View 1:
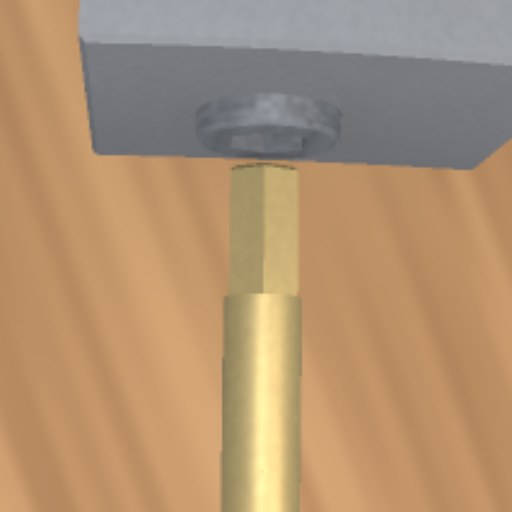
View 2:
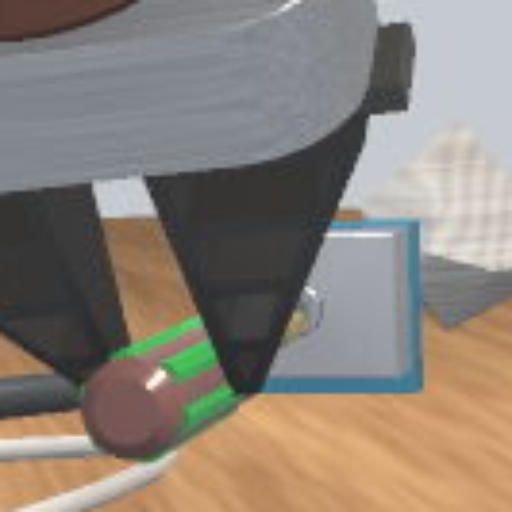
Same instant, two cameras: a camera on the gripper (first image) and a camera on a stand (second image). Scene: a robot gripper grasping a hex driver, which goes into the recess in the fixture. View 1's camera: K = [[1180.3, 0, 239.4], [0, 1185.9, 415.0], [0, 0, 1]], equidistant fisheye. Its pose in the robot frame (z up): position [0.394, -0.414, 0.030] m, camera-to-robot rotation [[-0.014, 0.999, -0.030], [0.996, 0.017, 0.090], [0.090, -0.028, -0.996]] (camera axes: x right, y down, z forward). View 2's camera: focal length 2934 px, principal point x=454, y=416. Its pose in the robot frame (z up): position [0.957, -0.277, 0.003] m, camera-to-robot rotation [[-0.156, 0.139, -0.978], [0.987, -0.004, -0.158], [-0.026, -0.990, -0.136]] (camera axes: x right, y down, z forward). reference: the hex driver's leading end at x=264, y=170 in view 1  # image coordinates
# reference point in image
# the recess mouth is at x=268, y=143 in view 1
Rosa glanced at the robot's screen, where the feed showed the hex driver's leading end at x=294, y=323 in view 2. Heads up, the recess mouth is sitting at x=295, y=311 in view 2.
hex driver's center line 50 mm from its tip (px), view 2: x=238, y=352
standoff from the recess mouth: 1.5 mm
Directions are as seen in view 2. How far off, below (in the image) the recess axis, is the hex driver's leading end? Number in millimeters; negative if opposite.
2.5
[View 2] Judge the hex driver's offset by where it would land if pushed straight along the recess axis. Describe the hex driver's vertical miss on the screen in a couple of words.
Too far down
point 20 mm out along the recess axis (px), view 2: x=274, y=321
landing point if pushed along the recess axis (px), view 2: x=295, y=323
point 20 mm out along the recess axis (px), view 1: x=265, y=408
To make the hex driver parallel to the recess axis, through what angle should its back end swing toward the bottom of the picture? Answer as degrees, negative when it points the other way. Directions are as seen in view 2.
0
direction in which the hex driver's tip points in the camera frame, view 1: [0.01, -1.00, 0.03]
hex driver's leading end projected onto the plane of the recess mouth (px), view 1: x=264, y=151
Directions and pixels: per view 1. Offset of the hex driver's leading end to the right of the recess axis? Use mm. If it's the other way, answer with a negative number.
-0.3
